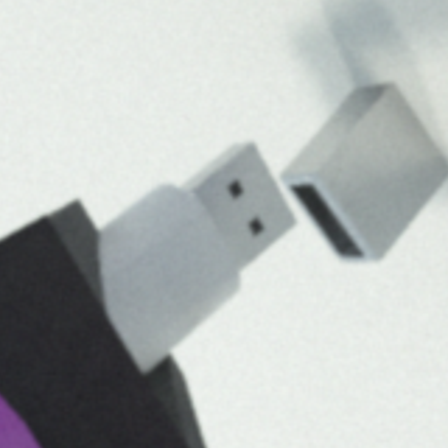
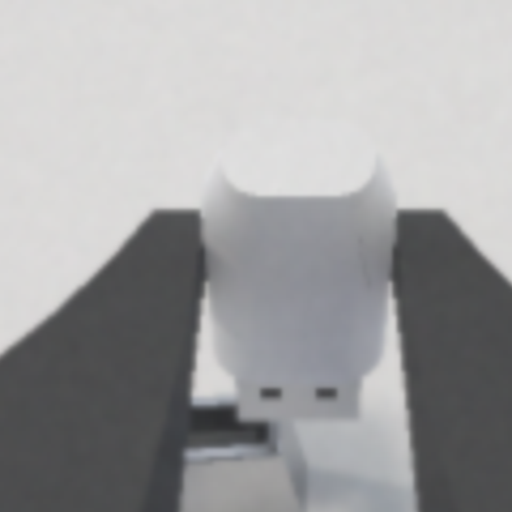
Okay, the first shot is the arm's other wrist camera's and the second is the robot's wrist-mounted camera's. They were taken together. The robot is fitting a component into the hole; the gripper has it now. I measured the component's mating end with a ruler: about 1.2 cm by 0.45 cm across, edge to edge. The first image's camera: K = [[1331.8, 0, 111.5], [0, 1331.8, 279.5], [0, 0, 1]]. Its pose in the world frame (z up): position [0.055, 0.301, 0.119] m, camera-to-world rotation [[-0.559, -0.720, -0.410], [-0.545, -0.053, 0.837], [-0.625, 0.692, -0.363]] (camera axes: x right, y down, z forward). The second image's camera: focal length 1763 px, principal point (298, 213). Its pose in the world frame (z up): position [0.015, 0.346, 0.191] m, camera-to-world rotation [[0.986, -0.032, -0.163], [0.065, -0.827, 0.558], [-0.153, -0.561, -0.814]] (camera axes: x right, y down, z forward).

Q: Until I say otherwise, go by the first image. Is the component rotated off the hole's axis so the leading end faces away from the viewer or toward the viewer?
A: away
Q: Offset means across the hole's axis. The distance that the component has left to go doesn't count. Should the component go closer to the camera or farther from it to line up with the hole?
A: Farther
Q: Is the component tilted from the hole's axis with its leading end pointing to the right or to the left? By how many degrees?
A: right, 8.1 degrees
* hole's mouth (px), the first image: (327, 220)
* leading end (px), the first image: (266, 182)
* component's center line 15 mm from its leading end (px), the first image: (181, 252)
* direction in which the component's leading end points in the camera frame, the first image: [0.71, -0.57, 0.40]
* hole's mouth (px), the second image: (208, 426)
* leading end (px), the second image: (298, 401)
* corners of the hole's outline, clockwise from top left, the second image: (149, 409), (269, 400), (268, 444), (147, 453)
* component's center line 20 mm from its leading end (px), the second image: (298, 292)
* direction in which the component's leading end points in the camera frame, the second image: [0.00, 0.58, 0.82]
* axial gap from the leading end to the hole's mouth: 0.39 cm
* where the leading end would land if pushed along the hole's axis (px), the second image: (304, 420)
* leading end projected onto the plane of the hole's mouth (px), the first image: (284, 161)
